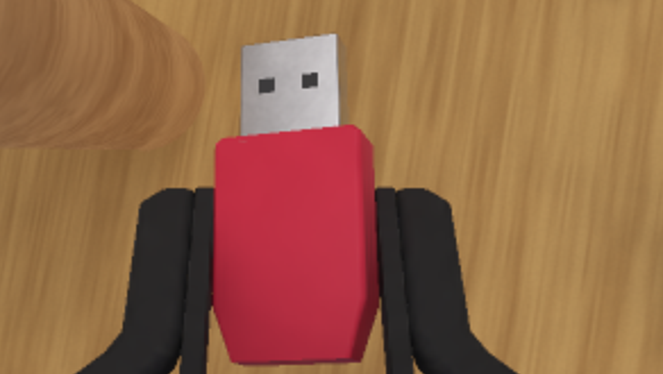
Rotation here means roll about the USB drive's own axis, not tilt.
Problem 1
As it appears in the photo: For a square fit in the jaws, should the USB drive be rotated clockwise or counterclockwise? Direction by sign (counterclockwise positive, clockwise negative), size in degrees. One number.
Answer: -18

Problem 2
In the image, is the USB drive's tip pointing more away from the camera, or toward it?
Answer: Away
